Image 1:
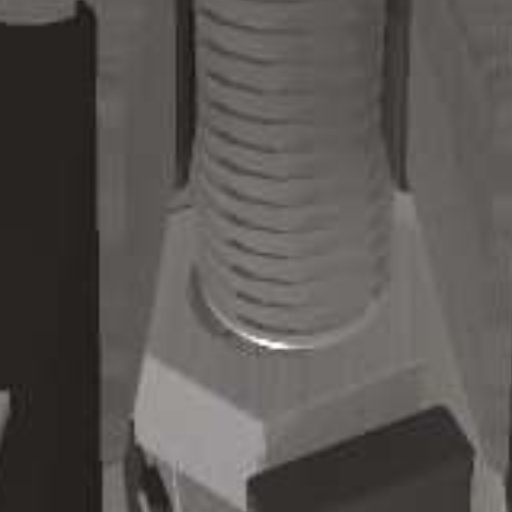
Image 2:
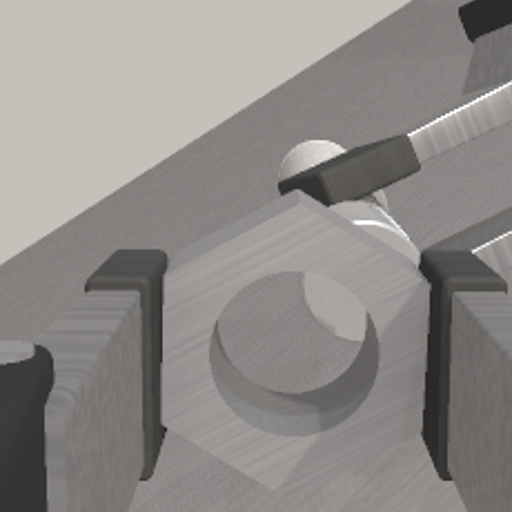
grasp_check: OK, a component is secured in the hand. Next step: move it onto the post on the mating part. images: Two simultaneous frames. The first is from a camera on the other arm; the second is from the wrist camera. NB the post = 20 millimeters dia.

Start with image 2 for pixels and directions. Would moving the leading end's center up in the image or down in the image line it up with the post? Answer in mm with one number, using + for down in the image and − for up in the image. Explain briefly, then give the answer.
Leading end at (292, 321), post at (363, 283)
Gap along the axis ≈ 13.3 mm
Pushed straight on, it lands at (290, 300)
Its miss has a component of 16.8 px down in the image
Scale that way ≈ 6.45 px/mm
Offset = 16.8 / 6.45 = 2.6 mm
=> -2.6
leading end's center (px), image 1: (278, 284)
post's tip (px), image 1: (295, 276)
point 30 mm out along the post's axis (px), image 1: (299, 466)
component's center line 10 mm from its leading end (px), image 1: (280, 344)
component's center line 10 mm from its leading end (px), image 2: (293, 339)
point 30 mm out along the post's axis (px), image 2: (385, 333)
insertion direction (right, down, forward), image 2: [0.00, -0.14, 0.99]
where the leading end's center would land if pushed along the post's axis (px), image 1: (276, 197)
